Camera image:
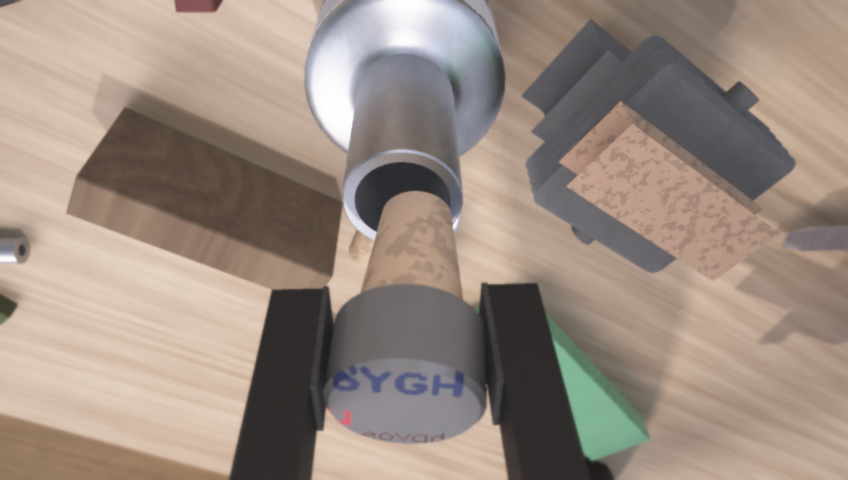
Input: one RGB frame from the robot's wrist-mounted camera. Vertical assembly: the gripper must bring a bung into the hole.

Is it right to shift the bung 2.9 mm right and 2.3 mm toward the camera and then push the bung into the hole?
No. That move goes the wrong way. Tilt the bung's tail end 3° right and 6° toward the camera, pivoting on its tip. Move the bung 2.9 mm left and 2.3 mm toward the camera. Then guide it straight in.

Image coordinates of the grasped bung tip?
(416, 216)

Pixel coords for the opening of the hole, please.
(402, 202)

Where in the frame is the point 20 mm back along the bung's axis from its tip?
(411, 295)

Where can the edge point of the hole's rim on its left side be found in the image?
(354, 201)

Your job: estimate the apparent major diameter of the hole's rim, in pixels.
96 px

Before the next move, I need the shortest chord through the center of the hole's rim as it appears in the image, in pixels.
76 px

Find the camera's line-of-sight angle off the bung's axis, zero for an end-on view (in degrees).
45°

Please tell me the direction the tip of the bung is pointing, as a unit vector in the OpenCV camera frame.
[0.04, -0.73, 0.69]

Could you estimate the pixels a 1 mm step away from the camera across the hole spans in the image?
4.0

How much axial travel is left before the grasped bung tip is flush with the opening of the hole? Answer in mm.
1.8 mm

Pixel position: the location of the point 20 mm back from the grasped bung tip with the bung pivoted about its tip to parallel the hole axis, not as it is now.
(417, 288)

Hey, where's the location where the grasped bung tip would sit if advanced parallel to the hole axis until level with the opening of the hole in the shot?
(416, 211)

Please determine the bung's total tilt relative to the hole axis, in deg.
6°
